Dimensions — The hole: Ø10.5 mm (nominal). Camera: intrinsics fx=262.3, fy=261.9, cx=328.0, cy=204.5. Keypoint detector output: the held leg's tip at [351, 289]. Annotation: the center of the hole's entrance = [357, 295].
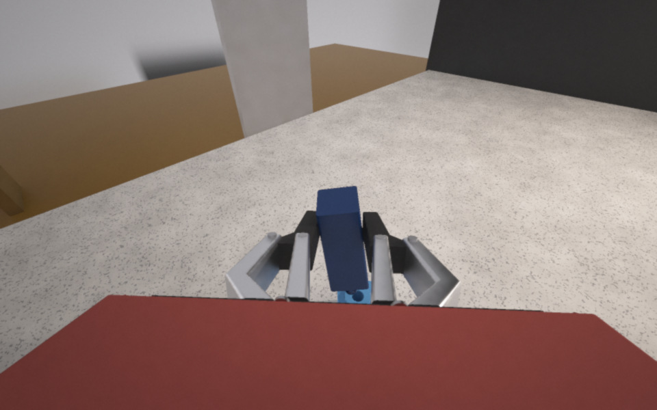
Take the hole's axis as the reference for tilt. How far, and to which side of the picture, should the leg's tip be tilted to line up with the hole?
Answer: 7° to the left
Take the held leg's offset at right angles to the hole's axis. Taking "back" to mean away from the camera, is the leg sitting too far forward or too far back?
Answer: too far forward
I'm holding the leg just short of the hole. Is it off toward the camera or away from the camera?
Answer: It's off toward the camera.
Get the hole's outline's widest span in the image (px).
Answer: 12 px
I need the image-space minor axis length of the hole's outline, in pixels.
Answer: 11 px
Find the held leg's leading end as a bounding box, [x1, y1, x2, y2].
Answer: [345, 284, 356, 295]
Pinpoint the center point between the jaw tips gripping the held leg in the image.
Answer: [341, 221]
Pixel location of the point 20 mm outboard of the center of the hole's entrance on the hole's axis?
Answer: [359, 283]
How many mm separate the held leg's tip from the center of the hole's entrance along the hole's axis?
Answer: 19.5 mm
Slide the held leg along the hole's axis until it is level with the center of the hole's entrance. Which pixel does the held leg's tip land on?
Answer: [350, 302]
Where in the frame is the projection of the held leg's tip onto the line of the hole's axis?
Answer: [359, 283]
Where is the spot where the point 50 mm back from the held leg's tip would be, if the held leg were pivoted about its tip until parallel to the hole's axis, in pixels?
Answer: [353, 250]
